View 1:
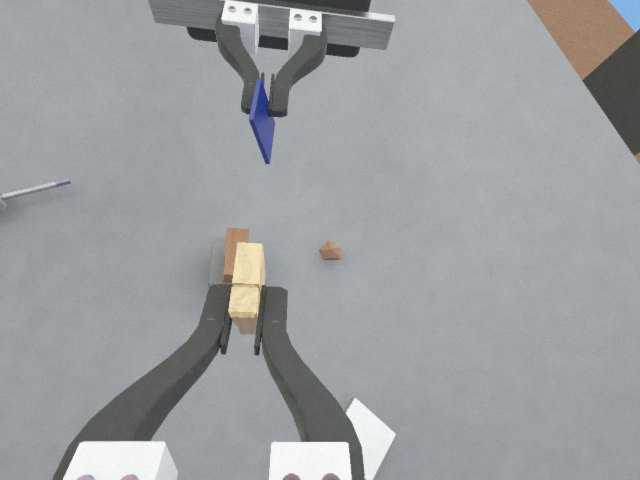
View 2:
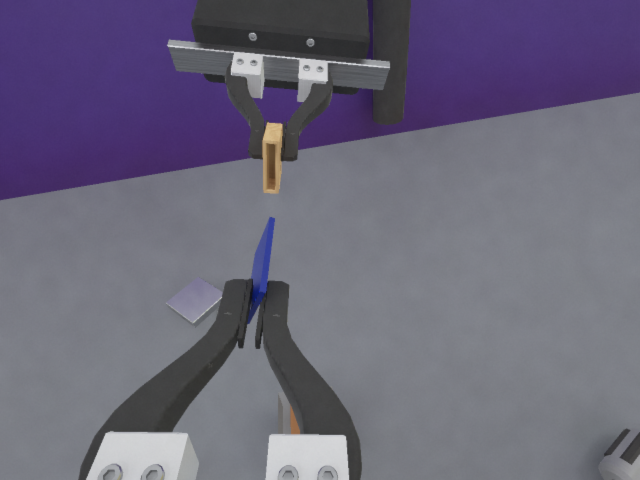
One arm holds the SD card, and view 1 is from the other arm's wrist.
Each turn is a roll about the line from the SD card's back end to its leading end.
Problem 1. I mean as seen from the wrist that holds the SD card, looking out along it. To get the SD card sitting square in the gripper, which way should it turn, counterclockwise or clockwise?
counterclockwise
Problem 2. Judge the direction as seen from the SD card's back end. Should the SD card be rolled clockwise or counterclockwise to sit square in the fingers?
counterclockwise
